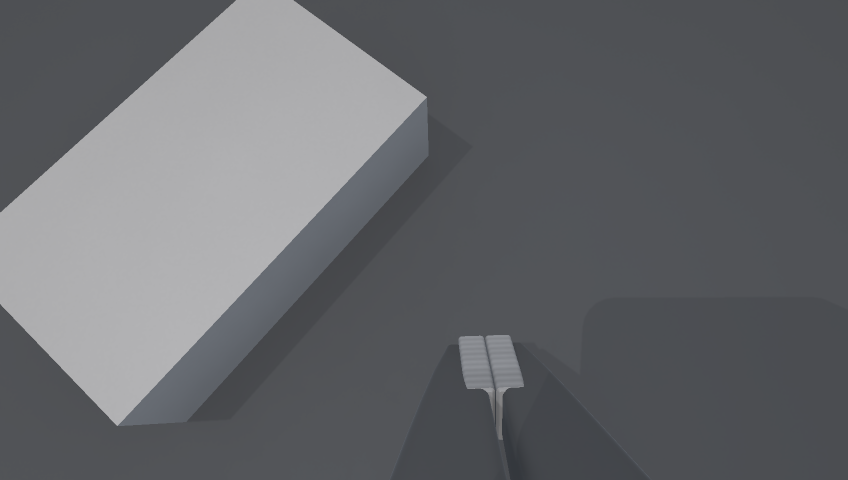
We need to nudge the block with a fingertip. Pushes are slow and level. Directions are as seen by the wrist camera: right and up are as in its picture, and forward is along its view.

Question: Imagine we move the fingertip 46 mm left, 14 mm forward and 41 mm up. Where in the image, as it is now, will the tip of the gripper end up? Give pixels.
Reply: (271, 163)

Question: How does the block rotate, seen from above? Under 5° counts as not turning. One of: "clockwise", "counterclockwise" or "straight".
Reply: counterclockwise

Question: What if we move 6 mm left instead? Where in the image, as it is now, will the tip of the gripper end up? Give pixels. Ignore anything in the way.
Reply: (452, 358)

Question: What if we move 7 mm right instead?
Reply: (516, 358)

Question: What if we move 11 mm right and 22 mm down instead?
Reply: (538, 468)

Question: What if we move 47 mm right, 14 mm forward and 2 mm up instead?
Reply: (685, 336)

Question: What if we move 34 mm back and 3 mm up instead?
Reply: (512, 392)
